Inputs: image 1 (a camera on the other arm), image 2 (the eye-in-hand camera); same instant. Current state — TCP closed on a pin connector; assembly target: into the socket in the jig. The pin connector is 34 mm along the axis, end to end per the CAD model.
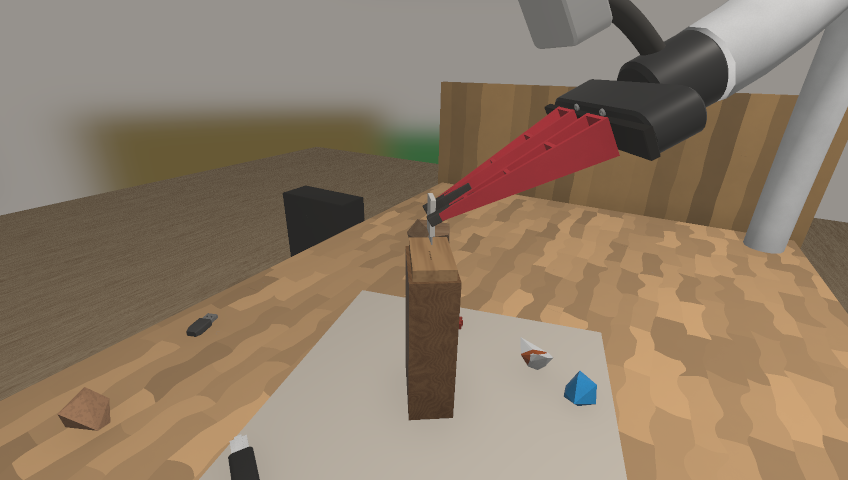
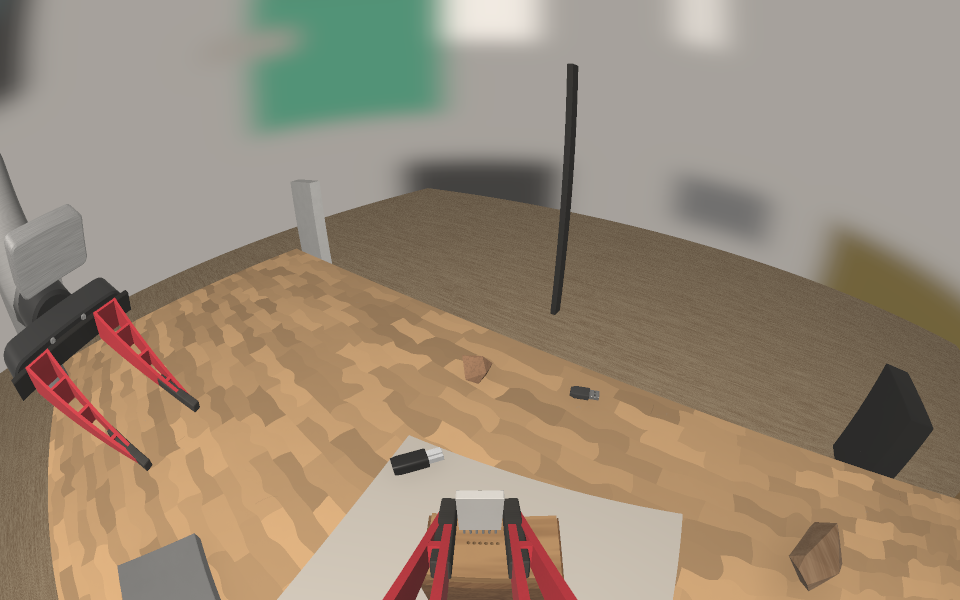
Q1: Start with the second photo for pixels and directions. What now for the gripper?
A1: Roll the pin connector 2° clockwise, as seen from its tail end. Shift the pin connector 1.4 mm right. Then push it straight in.
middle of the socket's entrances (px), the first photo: (430, 255)
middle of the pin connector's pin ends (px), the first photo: (430, 241)
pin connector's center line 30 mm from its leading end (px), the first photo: (431, 201)
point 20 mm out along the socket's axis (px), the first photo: (430, 229)
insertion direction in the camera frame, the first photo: [-0.02, 0.92, 0.40]
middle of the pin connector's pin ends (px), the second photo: (480, 532)
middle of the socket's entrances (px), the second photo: (483, 543)
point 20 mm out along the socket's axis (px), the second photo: (483, 525)
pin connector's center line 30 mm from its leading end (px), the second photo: (480, 499)
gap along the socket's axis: 11.7 mm
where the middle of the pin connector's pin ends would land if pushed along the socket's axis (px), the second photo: (480, 542)
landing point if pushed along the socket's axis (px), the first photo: (430, 255)
